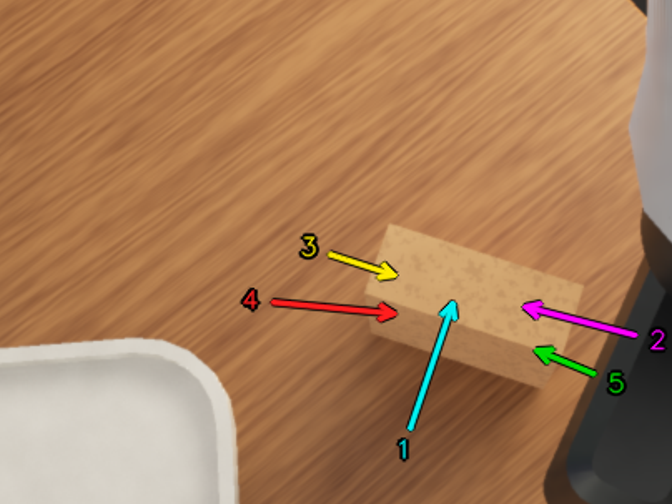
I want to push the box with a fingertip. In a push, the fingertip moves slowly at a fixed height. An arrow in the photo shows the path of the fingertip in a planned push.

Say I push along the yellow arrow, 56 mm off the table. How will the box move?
It slides along with almost no turn.
